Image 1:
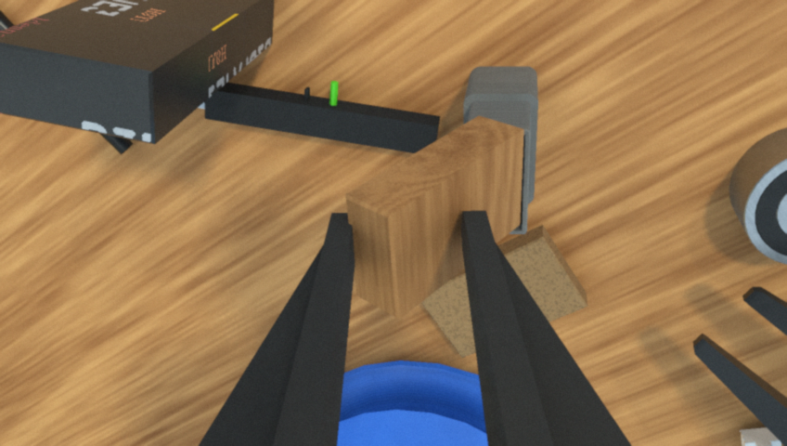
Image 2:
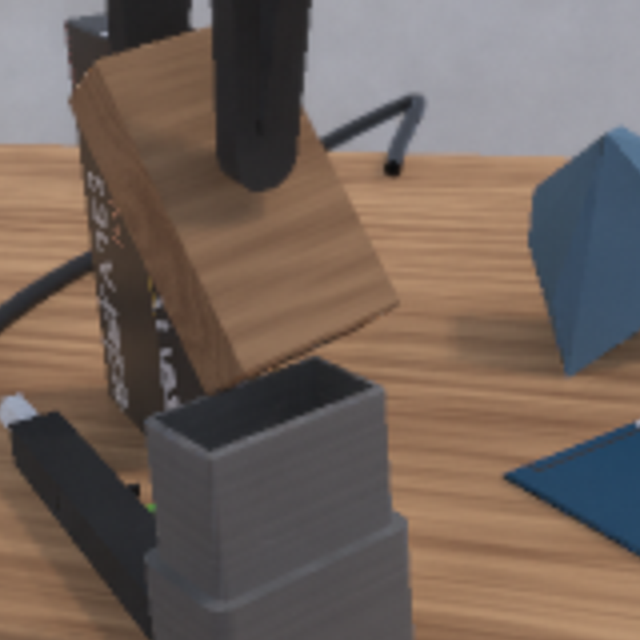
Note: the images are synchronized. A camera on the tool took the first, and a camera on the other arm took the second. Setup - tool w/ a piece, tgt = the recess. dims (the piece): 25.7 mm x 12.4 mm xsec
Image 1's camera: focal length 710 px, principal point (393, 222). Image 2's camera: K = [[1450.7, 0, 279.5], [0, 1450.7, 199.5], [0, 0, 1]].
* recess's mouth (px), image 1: (496, 183)
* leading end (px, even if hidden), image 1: (501, 170)
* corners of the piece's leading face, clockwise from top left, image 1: (482, 117), (523, 129), (519, 220), (481, 206)
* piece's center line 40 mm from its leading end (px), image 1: (388, 247)
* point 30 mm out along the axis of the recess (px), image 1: (491, 245)
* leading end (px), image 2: (306, 351)
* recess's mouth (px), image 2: (265, 402)
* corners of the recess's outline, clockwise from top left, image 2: (153, 418), (314, 358), (375, 386), (209, 452)
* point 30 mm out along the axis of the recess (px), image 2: (247, 184)
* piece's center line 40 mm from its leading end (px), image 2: (176, 86)
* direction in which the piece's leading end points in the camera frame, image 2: [0.44, 0.89, -0.15]
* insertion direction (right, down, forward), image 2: [0.07, 0.95, 0.30]
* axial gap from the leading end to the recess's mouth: 6 mm
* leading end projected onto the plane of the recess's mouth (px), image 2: (309, 390)
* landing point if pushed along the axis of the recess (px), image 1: (502, 160)
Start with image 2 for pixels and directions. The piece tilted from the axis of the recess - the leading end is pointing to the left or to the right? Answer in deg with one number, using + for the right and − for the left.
21
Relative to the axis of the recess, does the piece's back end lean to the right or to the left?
left
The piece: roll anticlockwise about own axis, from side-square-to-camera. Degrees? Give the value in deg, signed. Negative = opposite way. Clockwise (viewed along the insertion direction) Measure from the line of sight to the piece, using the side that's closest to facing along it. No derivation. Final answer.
30
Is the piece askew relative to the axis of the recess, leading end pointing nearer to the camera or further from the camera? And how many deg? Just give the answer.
nearer, 26 degrees
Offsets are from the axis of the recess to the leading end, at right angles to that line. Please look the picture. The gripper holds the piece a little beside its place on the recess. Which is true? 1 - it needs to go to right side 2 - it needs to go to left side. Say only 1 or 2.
2
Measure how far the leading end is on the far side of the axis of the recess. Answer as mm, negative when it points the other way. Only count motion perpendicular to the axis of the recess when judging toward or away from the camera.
3
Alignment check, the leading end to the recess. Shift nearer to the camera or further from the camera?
nearer
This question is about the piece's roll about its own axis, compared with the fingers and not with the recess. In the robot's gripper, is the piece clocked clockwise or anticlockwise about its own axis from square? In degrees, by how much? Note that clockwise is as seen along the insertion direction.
anticlockwise, 3 degrees
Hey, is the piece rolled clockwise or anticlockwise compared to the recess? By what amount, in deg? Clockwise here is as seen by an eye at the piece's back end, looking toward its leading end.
clockwise, 2 degrees
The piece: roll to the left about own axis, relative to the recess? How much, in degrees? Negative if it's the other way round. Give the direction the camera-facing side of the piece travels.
2
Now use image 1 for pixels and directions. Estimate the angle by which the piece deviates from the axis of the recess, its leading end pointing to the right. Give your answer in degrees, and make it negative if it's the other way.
33
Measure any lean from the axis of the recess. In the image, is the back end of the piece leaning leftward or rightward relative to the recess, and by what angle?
Leftward, 33°
